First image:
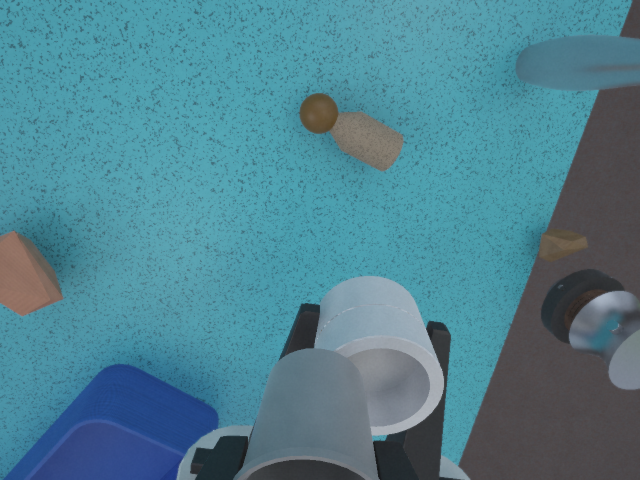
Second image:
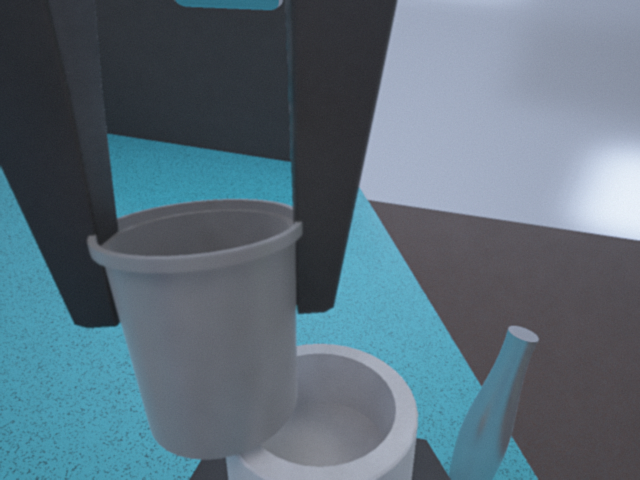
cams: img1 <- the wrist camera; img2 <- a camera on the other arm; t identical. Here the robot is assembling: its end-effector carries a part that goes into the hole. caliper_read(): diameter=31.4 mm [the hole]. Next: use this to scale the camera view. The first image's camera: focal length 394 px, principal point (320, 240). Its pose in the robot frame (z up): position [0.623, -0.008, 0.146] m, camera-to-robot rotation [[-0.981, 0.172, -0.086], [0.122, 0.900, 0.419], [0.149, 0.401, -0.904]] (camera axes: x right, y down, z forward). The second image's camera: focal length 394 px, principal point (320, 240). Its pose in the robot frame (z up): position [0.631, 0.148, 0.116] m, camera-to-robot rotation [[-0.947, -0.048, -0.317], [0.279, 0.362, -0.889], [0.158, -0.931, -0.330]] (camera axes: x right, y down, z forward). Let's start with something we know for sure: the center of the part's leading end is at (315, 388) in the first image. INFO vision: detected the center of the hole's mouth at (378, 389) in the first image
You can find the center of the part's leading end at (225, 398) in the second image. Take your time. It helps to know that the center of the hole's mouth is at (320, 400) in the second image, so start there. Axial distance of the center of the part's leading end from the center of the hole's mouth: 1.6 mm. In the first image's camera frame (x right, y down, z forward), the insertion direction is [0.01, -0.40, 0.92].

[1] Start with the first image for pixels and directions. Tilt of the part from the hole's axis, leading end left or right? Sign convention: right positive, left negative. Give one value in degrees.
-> 1

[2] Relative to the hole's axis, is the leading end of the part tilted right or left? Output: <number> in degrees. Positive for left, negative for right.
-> -1

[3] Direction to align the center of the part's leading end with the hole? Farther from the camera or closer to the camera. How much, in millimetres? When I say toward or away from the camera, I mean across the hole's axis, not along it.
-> Farther, 3 mm

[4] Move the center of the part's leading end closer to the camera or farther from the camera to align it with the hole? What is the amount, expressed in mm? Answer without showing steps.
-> Farther, 3 mm

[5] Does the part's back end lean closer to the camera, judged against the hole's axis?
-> Yes

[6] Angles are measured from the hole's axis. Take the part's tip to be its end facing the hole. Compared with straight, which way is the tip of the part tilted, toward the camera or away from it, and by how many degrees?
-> Away from the camera, 2°
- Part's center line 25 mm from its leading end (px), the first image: (310, 462)
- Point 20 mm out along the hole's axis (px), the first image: (388, 447)
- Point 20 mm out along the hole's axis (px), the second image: (320, 317)
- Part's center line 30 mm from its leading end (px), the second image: (207, 263)
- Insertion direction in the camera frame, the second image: [0.00, 0.94, 0.35]
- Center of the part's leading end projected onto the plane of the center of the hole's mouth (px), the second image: (226, 404)
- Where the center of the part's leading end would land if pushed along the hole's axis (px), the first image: (315, 384)
